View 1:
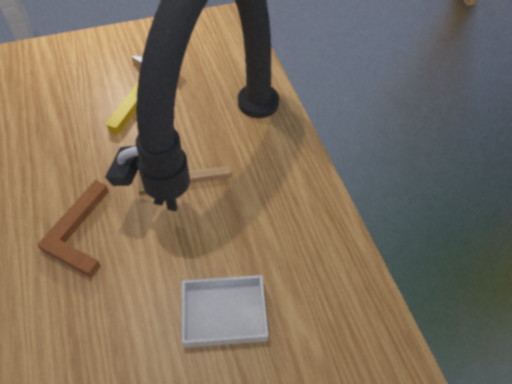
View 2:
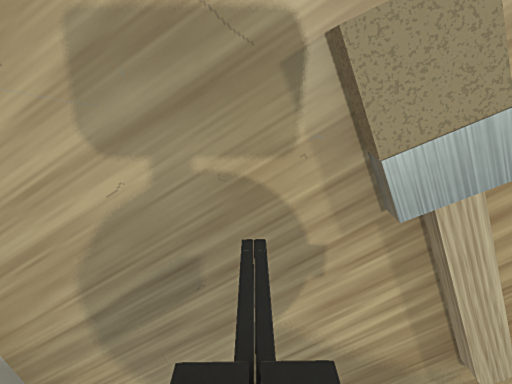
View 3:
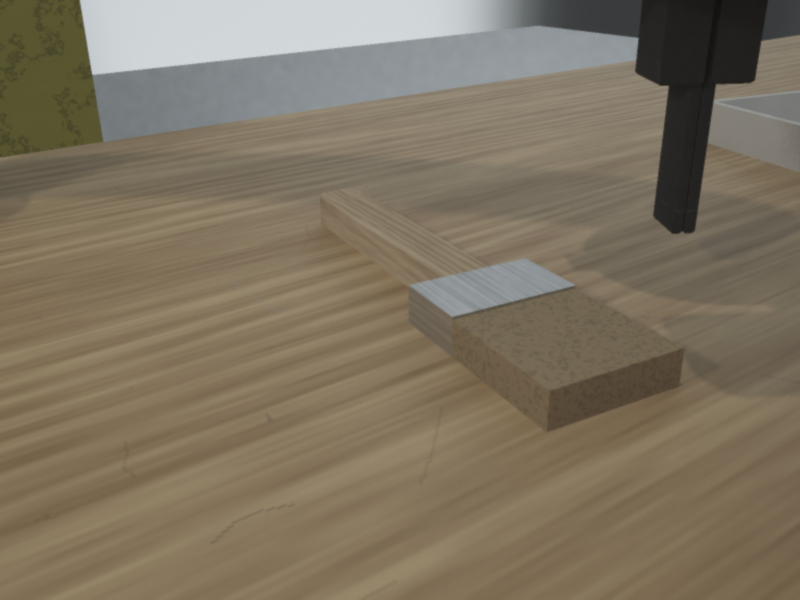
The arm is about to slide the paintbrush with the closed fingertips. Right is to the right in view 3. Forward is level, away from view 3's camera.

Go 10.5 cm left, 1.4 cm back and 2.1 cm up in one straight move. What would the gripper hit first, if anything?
Nothing
